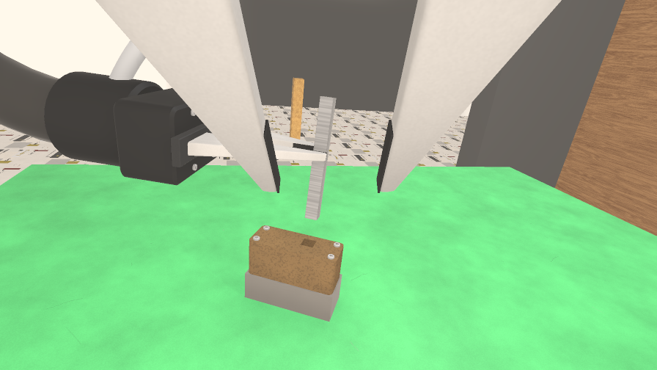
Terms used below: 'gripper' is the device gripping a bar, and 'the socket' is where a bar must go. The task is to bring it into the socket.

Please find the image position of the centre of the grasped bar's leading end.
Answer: (312, 217)
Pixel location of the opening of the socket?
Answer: (308, 242)
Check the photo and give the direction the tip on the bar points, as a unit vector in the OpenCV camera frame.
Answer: [-0.14, 0.95, 0.27]
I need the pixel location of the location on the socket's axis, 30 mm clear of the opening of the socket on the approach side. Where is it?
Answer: (311, 210)
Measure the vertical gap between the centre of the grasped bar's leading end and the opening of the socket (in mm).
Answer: 24.9 mm
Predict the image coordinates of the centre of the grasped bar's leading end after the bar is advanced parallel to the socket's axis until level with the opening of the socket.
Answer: (309, 243)
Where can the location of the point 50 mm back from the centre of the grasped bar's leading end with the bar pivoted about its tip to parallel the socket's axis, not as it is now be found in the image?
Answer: (317, 157)
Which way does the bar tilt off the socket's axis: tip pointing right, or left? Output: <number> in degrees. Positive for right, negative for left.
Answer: -2
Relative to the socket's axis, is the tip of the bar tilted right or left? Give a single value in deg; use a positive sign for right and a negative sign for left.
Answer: -2
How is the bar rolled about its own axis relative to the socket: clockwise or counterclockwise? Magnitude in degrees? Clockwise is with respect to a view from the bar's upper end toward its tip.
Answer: Can't tell exactly from this view: probably between 22° clockwise and 14° counterclockwise. A closer look or another angle would help.
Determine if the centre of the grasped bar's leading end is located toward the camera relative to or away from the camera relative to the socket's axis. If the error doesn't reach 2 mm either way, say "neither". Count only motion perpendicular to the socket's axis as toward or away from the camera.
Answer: neither
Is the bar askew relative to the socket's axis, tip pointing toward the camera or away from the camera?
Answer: Toward
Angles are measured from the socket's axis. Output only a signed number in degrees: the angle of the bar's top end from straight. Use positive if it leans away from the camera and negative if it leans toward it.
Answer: 6
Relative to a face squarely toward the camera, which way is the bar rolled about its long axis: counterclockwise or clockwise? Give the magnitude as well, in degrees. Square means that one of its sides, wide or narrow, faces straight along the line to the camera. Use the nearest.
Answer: Hard to tell from this view: somewhere between 28° clockwise and 9° counterclockwise. I'd look again from closer, or from another side.
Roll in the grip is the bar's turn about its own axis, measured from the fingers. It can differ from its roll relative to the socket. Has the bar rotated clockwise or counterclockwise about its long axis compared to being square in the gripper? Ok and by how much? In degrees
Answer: Hard to tell from this view: somewhere between 33° clockwise and 3° counterclockwise. I'd look again from closer, or from another side.
